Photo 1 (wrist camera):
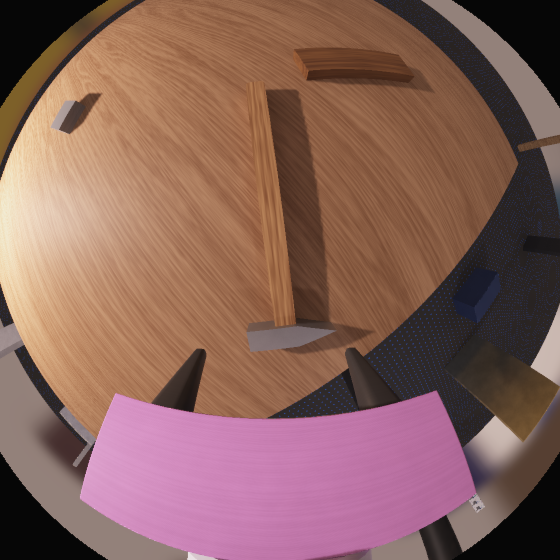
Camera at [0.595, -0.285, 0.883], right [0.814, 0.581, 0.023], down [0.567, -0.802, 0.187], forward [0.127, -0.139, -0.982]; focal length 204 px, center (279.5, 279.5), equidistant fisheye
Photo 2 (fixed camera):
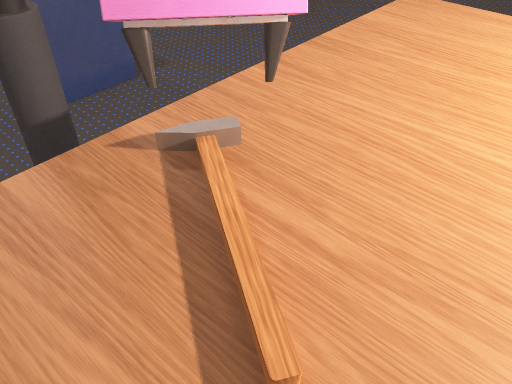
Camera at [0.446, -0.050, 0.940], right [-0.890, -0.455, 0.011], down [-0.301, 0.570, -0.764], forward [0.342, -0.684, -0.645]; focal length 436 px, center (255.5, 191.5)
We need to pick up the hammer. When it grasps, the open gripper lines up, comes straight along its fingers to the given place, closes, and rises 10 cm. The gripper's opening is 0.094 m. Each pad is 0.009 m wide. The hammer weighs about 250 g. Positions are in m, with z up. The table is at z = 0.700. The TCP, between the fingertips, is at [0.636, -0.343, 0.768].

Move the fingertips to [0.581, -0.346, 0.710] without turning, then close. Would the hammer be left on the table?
Yes.

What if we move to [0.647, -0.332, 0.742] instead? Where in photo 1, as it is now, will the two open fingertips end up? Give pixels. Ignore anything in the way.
[233, 333] and [353, 331]

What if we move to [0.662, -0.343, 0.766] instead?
[238, 370] and [367, 364]
